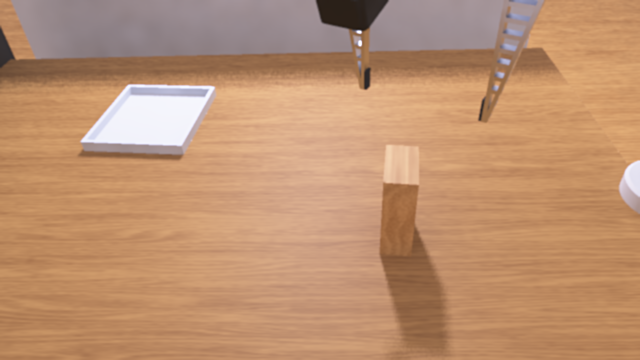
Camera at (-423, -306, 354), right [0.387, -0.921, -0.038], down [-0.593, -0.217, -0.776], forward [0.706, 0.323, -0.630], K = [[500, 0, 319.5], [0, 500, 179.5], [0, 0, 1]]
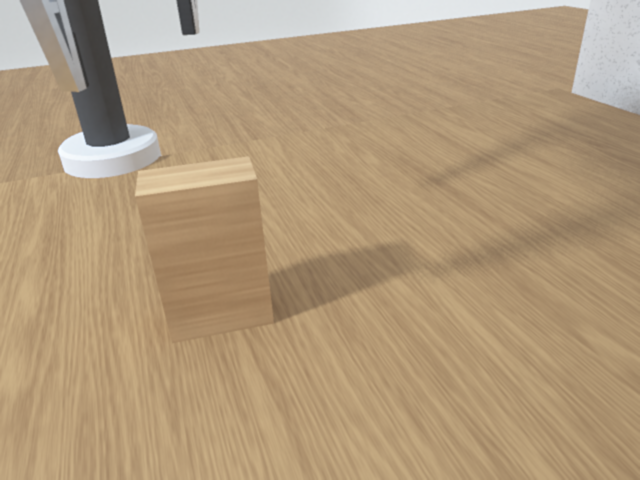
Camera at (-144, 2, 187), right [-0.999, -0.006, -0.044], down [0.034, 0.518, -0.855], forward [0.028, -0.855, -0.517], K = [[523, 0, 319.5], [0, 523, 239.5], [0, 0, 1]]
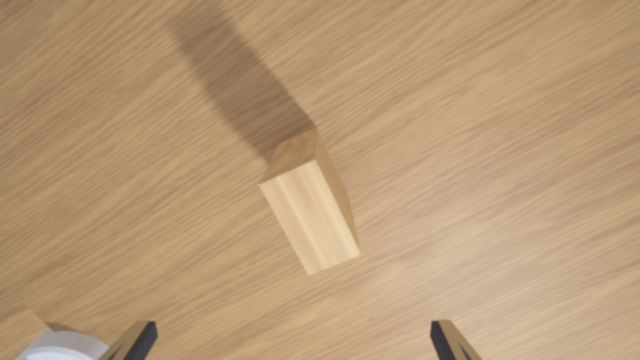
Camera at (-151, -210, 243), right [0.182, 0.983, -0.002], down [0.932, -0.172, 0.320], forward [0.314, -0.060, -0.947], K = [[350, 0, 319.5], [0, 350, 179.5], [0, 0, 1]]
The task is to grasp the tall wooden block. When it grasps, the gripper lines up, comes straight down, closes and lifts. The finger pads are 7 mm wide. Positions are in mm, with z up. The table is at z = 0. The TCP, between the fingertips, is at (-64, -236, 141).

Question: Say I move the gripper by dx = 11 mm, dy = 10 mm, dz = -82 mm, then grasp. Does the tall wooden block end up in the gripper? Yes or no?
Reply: No
